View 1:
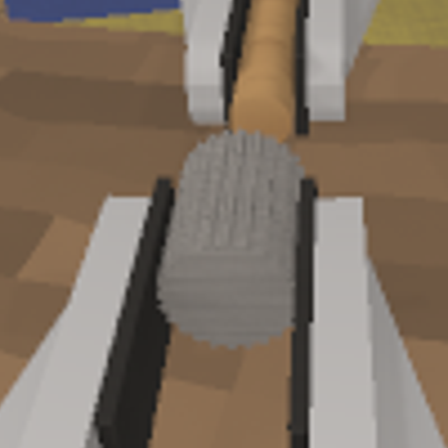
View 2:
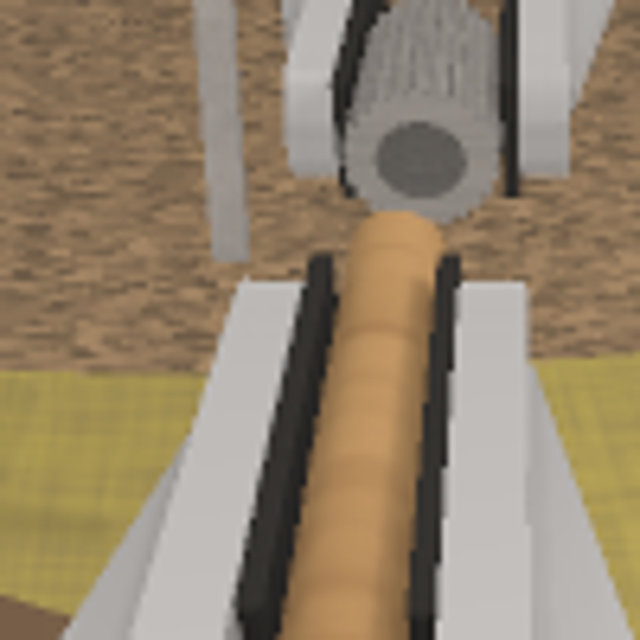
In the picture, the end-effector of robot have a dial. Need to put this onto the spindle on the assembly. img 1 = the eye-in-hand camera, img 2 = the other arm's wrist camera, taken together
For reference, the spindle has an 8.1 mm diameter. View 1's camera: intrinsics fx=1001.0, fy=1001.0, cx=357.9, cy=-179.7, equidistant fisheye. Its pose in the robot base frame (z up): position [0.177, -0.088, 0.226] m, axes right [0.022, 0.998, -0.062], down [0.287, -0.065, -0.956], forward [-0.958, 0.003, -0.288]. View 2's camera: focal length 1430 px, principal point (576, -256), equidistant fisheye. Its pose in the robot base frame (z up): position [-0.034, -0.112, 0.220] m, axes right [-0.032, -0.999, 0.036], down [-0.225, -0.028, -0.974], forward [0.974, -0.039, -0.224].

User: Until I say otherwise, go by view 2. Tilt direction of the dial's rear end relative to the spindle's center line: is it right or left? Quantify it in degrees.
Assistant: 0°

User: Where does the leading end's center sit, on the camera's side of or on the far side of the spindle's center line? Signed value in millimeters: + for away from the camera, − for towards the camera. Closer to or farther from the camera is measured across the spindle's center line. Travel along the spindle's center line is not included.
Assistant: -0.5

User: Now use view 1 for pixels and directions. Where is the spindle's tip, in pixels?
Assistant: (260, 122)

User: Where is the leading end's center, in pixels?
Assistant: (244, 180)

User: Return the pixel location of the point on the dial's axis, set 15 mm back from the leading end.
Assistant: (233, 260)

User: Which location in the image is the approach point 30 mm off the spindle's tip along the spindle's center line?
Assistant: (242, 270)

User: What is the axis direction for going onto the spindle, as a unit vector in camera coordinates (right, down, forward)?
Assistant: [-0.02, -0.25, 0.97]

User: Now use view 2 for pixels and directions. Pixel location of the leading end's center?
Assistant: (420, 161)

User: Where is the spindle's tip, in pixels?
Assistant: (398, 250)

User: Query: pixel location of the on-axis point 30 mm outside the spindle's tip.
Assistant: (421, 81)

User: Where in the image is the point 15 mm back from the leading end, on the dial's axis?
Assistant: (430, 84)

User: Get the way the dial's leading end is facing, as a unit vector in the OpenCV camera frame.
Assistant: [0.03, 0.26, -0.97]

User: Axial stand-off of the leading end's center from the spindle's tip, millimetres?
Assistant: 13.8 mm

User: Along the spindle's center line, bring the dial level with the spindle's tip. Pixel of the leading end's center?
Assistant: (409, 246)

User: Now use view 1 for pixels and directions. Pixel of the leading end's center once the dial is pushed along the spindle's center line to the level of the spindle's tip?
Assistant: (253, 119)

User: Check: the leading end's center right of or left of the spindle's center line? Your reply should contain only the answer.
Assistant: Left

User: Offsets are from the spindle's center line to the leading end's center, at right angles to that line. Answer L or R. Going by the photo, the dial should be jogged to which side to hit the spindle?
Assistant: R
